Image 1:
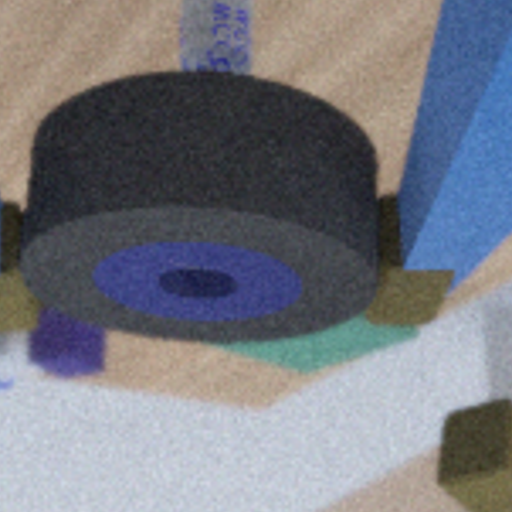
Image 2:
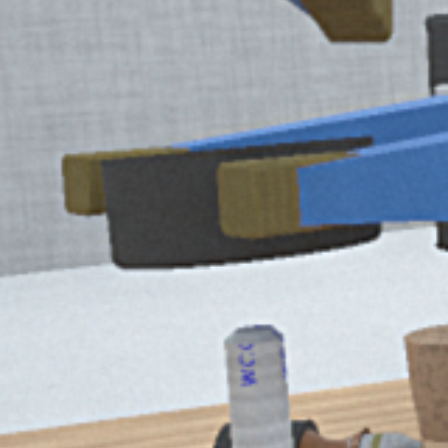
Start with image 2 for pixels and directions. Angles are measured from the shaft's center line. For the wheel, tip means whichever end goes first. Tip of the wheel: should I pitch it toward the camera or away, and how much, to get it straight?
Away, 2.2°

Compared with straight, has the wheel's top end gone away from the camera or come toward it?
Away

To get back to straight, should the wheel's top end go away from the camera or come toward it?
Toward

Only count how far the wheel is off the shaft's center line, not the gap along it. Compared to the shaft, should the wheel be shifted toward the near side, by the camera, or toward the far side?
Toward the near side, 1.7 mm.

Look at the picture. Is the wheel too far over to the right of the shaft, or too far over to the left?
right

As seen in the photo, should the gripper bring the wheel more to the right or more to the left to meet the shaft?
It should bring it more to the left.
